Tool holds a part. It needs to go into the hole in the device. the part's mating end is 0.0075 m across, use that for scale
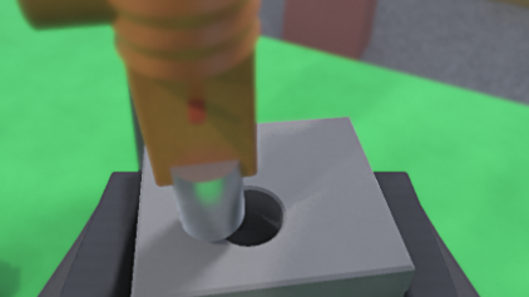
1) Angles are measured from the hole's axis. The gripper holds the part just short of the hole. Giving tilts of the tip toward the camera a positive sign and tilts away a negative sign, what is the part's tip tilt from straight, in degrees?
-8°
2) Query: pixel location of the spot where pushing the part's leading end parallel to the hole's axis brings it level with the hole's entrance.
[213, 227]
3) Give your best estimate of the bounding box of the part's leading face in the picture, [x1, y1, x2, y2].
[180, 184, 244, 242]
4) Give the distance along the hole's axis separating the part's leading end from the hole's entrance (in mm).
2.7
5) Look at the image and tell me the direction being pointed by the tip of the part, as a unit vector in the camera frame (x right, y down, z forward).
[-0.01, 0.72, 0.69]
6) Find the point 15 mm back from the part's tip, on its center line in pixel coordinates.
[201, 129]
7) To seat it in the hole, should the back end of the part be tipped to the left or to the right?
right
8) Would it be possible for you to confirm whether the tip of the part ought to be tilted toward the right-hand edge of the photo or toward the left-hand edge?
It ought to be tilted toward the left-hand edge.
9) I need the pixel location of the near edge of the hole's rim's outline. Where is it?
[250, 244]
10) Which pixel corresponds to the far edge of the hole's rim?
[247, 187]
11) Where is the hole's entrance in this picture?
[248, 214]
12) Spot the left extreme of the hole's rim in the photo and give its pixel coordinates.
[213, 216]
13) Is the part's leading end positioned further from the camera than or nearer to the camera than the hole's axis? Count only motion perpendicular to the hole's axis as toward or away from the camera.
nearer
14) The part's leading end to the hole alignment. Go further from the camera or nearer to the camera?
further
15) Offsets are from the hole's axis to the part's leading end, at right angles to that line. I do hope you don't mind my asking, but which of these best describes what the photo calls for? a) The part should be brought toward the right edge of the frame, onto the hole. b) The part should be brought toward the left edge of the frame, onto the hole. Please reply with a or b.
a
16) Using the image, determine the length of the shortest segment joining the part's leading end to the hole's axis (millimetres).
4.6
